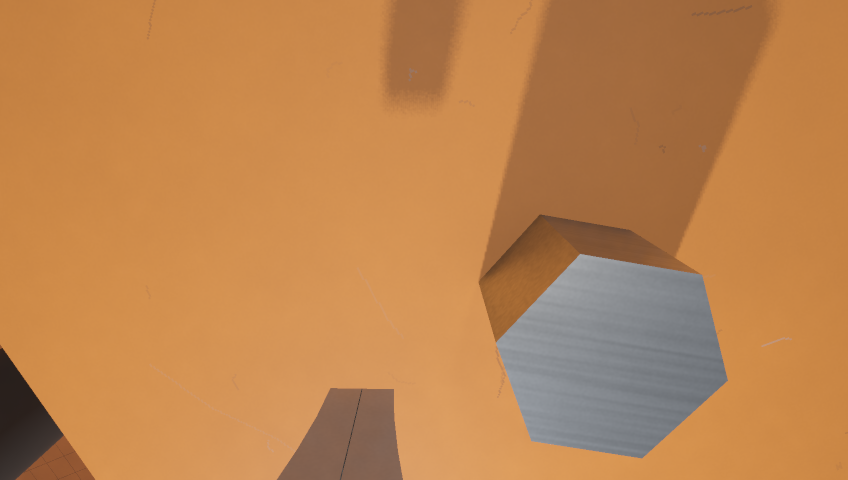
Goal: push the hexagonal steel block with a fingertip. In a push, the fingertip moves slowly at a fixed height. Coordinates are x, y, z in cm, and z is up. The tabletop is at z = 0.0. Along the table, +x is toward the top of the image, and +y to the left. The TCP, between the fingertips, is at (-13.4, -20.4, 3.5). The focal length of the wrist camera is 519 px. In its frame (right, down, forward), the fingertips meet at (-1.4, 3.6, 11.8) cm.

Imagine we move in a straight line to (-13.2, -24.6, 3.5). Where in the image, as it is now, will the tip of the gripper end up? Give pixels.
(552, 393)

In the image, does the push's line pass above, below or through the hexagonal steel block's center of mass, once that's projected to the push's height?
Below it

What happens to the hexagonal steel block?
It slides, and turns counterclockwise by about 15° (seen from above).
